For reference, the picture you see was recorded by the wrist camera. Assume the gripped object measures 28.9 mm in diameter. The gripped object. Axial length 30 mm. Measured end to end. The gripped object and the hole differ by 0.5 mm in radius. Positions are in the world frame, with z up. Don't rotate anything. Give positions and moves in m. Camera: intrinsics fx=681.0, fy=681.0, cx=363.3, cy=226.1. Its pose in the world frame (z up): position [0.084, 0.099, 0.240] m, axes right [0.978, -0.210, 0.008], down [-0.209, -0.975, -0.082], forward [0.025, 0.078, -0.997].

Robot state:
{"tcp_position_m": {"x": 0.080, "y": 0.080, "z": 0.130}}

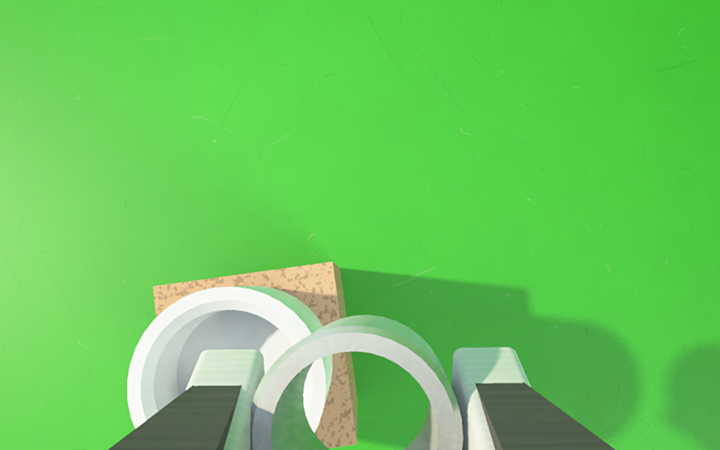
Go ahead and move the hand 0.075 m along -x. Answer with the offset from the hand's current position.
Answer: {"x": -0.075, "y": 0.000, "z": 0.000}
